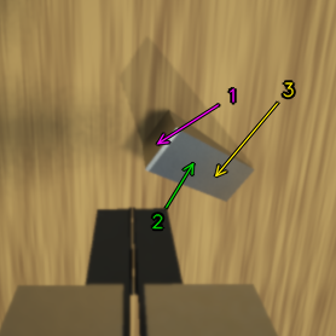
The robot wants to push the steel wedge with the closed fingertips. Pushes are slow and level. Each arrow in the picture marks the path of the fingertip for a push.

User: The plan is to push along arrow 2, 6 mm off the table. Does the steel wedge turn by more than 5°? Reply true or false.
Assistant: true
